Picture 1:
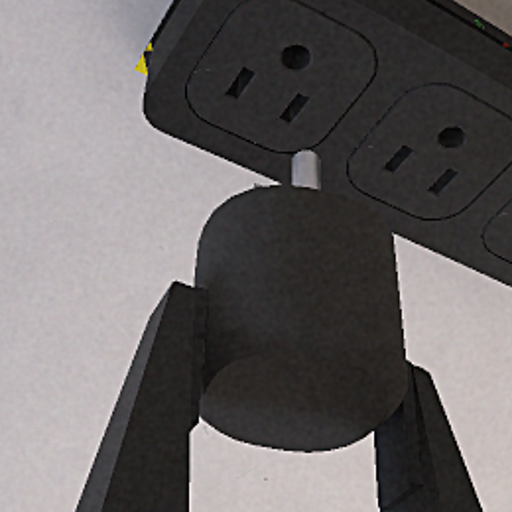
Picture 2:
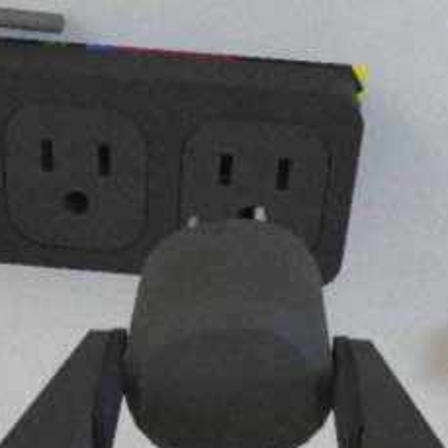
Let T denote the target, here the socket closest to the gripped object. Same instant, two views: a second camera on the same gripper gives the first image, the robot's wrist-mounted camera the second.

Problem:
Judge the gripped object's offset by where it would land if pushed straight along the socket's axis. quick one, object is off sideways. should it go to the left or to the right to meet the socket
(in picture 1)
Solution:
to the left
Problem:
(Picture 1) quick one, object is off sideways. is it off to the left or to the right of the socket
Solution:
to the right
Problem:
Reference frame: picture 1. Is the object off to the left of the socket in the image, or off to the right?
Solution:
It's off to the right.
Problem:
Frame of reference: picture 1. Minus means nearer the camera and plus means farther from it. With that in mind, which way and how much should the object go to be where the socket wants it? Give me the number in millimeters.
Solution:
-2 mm
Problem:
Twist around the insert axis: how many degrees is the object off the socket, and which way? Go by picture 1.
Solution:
13°, counterclockwise
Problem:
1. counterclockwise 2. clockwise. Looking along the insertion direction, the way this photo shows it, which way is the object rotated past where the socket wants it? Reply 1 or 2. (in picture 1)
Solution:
1
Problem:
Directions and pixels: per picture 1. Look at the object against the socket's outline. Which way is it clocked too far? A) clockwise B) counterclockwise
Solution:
B
